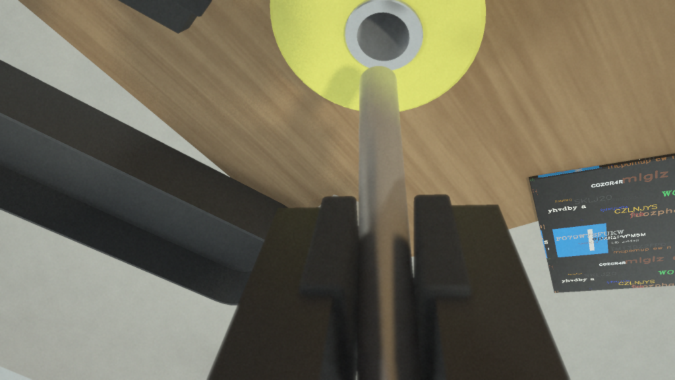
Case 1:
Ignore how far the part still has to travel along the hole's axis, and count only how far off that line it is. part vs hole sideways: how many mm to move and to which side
1.4 mm, left
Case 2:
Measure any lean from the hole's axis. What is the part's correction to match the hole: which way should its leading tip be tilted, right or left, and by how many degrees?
Right, 8 degrees
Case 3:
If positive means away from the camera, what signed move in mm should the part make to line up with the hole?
+1.2 mm
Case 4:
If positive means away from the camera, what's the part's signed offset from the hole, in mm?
-1.2 mm
